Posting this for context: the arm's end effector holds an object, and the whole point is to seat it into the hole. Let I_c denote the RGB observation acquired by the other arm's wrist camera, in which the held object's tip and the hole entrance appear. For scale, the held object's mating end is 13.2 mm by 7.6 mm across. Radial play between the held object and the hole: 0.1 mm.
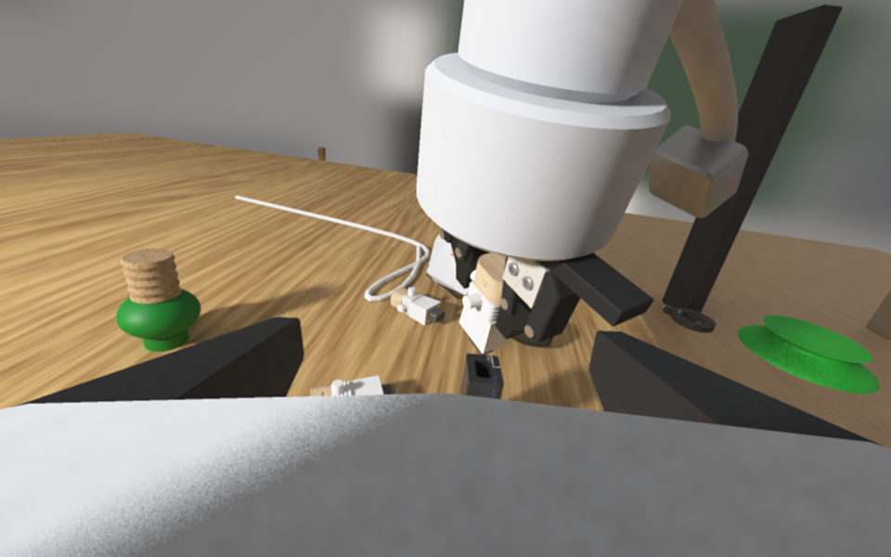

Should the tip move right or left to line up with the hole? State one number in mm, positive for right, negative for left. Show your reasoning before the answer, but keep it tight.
Tip at (480, 344), hole at (484, 368)
Gap along the axis ≈ 14.1 mm
Pushed straight in, it lands at (476, 367)
Its miss has a component of 8.1 px left
Scale that way ≈ 1.99 px/mm
Offset = 8.1 / 1.99 = 4.1 mm
=> 4.1

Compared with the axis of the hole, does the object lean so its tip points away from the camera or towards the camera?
Away

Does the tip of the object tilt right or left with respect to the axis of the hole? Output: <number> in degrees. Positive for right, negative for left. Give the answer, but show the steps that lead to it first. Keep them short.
Tip at (480, 344)
30 mm back along its center line: (492, 300)
If it were straight, that would be at (490, 290)
The difference has a component of 3.9 px right
At about 2.25 px/mm, that's 3.9 / 2.25 = 1.7 mm
Its top leans asin(1.7 / 30) = 3° that way, so its tip points left
=> -3

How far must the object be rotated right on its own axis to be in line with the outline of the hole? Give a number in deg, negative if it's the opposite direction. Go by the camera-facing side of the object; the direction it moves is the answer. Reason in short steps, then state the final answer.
Across its tip, its midline runs from (473, 335) to (487, 353)
Matched to the hole, that would run from (479, 334) to (481, 354)
So it's rolled about 31° right
=> -31
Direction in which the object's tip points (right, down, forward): [-0.12, 0.76, 0.64]
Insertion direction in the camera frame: [-0.12, 0.90, 0.42]
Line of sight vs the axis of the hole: 53°
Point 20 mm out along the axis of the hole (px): (490, 335)
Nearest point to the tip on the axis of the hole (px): (488, 345)
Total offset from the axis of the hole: 4.2 mm
